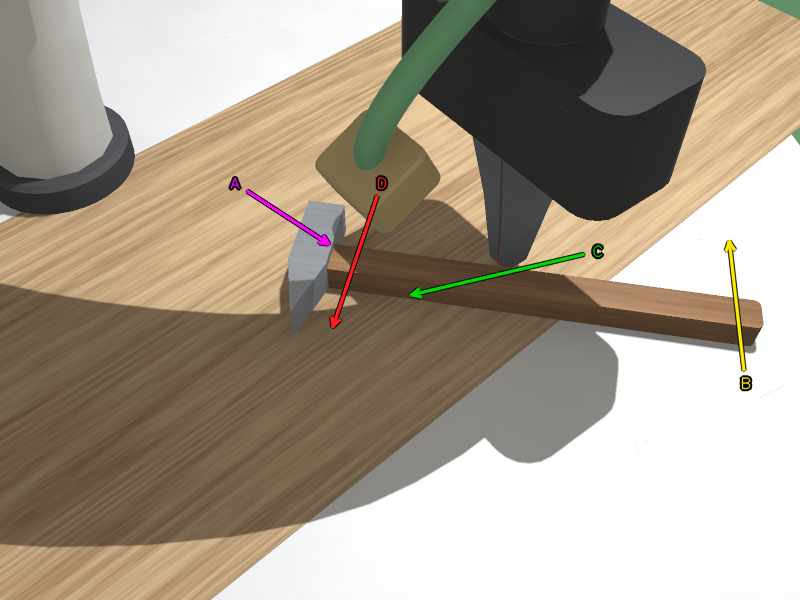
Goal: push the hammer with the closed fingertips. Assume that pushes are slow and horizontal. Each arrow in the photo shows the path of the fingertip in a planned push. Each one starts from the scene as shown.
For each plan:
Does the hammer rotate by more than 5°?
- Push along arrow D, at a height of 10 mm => Yes.
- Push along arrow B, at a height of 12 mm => Yes.
